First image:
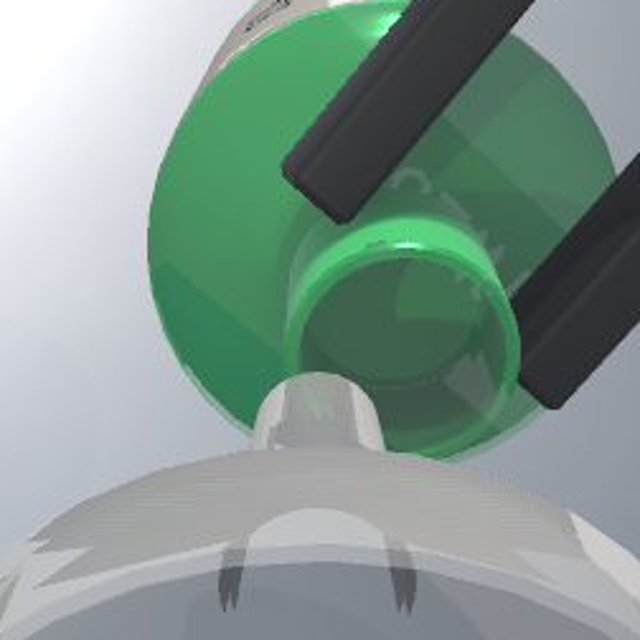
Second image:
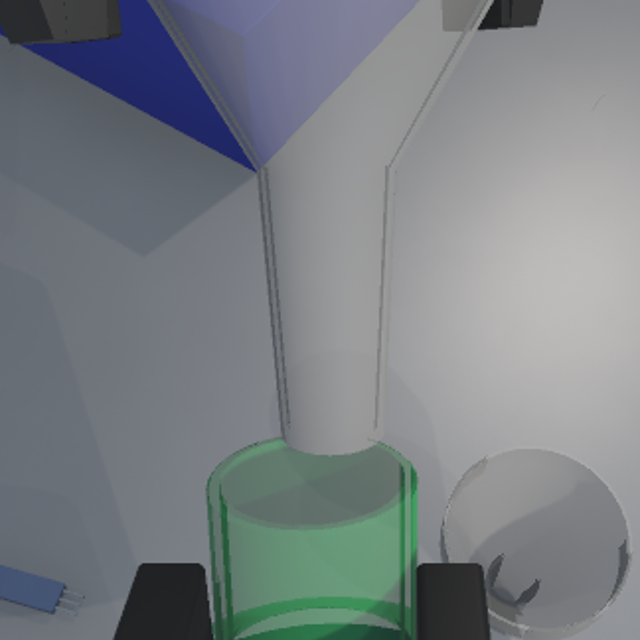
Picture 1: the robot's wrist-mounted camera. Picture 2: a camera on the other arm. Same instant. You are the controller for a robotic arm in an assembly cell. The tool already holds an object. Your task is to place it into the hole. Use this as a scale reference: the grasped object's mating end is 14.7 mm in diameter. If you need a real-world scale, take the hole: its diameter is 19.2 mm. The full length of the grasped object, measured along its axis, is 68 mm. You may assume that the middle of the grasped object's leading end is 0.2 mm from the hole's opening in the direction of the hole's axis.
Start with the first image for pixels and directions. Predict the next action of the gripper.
Shift the object 8 mm to the right and 6 mm toward the viewer. Then guide it straight in.
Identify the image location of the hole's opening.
[402, 361]
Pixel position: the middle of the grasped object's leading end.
[317, 430]
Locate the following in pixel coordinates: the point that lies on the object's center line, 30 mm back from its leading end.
[317, 585]
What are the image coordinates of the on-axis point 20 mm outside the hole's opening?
[416, 446]
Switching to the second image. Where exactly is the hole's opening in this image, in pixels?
[312, 476]
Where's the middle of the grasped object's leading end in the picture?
[333, 431]
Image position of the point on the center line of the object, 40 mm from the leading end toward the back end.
[324, 75]
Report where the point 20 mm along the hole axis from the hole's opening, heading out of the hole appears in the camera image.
[307, 292]
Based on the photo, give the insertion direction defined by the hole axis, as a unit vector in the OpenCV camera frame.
[0.00, 0.96, 0.29]
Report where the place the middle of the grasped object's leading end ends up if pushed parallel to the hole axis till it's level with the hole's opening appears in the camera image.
[333, 433]
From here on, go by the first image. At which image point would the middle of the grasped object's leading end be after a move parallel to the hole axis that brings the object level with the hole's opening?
[317, 430]
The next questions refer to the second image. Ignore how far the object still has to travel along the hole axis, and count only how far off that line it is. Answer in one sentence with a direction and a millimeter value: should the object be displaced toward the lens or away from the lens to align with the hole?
It should be displaced 10 mm toward the lens.
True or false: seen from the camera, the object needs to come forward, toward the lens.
True
